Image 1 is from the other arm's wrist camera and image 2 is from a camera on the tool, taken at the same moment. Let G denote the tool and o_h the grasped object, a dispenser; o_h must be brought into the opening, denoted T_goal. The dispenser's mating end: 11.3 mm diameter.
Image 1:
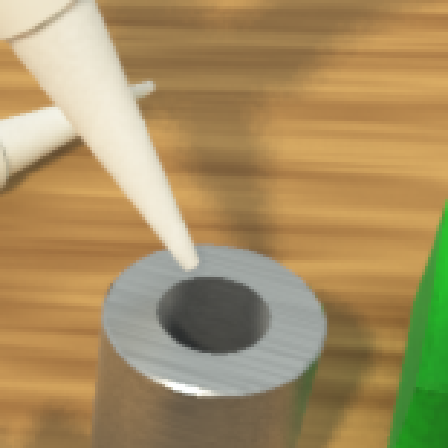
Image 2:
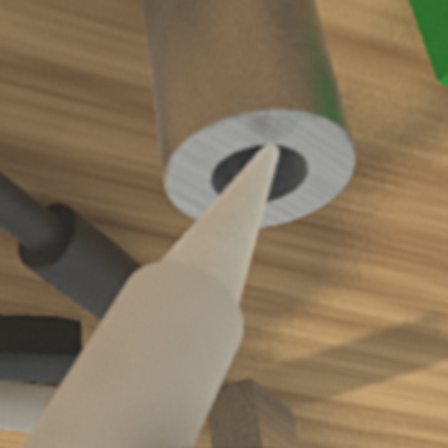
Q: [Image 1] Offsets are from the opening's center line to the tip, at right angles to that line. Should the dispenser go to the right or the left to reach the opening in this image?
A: The right

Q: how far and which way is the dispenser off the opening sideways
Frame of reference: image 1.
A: 3.8 mm left

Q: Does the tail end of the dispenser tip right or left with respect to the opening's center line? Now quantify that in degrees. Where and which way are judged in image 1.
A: left, 32 deg

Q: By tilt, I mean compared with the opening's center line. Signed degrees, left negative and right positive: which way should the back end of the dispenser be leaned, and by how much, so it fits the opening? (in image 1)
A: +32°

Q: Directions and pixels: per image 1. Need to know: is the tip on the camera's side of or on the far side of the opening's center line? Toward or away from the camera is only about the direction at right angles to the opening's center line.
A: far side

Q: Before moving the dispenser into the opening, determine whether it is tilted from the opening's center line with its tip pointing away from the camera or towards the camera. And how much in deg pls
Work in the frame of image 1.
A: towards, 4 deg

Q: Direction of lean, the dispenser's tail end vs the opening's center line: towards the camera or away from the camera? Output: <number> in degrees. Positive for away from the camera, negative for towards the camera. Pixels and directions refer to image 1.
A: 4
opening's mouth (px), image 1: (213,314)
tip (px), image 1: (191,264)
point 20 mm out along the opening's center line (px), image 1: (235,186)
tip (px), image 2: (270,151)
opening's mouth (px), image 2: (259,175)
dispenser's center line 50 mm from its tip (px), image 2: (151,369)
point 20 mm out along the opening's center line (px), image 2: (281,290)
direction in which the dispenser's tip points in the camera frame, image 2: [0.44, -0.49, 0.75]
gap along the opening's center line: 1.9 mm
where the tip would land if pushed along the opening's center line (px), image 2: (268,141)
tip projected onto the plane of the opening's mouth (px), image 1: (189,274)
